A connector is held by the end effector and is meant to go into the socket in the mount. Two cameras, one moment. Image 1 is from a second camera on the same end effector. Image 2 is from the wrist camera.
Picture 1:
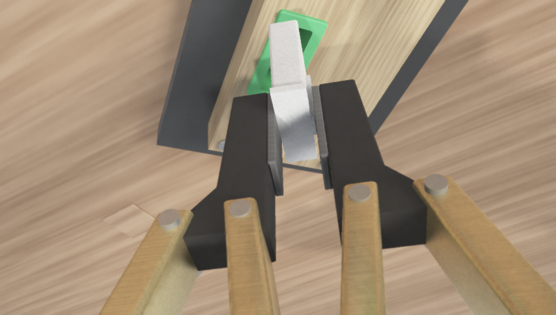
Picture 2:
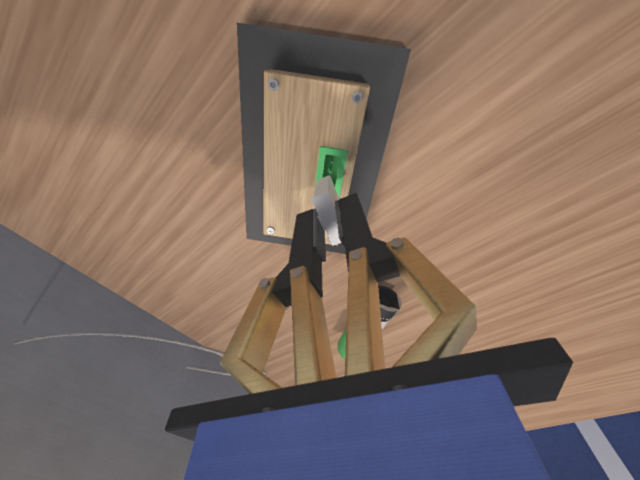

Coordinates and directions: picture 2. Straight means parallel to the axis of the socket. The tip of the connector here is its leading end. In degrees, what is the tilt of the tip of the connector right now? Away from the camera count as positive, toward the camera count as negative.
+4°
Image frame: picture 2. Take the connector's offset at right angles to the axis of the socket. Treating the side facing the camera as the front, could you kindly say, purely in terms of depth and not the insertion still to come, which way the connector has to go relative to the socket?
Toward the front
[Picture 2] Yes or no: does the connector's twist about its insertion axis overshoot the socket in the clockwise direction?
No
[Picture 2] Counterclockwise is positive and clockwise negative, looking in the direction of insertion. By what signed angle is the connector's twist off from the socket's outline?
+30°
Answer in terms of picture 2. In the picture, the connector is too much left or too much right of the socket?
Too much right
